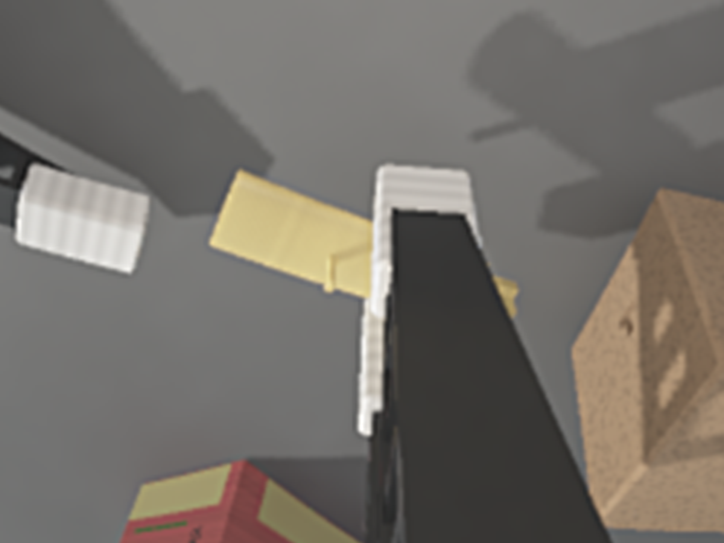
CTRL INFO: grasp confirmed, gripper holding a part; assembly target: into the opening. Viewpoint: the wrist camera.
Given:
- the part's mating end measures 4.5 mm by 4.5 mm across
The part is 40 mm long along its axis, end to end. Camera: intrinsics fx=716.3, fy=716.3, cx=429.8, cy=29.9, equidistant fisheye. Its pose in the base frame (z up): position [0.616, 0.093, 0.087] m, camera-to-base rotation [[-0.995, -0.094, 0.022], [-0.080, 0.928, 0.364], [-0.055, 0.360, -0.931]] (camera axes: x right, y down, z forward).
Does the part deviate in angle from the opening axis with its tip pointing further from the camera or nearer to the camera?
further
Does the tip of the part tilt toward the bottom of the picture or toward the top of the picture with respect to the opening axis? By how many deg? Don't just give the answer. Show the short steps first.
Tip at x=511, y=305
30 mm back along its center line: x=300, y=236
If it were straight, that would be at x=292, y=250
The difference has a component of 14.3 px toward the top of the picture
At about 7.76 px/mm, that's 14.3 / 7.76 = 1.8 mm
Its rear end leans asin(1.8 / 30) = 3° that way, so its tip points toward the bottom of the picture
Answer: 3° down
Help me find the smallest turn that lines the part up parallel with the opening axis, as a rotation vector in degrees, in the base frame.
[1, 7, 11]
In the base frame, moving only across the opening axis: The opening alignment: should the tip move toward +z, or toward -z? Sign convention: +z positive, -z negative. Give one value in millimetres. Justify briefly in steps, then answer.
Move toward the bottom of the picture ≈ -0.9 mm, along [0.15, 0.74, 0.65]
Move further from the camera ≈ 0.6 mm, along [0.13, 0.64, -0.76]
z: -0.9 × 0.65 + 0.6 × -0.76 = -1.0 mm
Answer: -1.0
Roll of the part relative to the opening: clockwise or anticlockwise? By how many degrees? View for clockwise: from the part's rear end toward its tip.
Can't tell exactly from this view: somewhere between 3° clockwise and 39° anticlockwise. A closer look or another angle would help.
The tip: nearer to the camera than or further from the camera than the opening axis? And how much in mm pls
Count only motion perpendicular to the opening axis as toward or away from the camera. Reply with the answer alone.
0.6 mm nearer
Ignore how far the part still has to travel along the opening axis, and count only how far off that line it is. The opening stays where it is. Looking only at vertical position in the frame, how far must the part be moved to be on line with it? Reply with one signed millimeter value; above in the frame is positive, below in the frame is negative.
+0.9 mm
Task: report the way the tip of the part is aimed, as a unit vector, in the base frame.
[-0.92, 0.37, -0.12]
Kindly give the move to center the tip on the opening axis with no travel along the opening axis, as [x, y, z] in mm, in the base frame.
[-0.1, -0.3, -1.1]
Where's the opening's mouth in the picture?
x=628, y=321
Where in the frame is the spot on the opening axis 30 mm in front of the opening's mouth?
x=423, y=278
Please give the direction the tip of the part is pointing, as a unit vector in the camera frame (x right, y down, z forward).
[0.89, 0.39, 0.23]
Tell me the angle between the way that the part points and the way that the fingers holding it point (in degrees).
88
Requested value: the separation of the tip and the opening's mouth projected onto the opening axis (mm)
17.6
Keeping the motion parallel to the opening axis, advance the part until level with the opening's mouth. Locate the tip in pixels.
x=628, y=328
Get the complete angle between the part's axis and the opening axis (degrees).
13
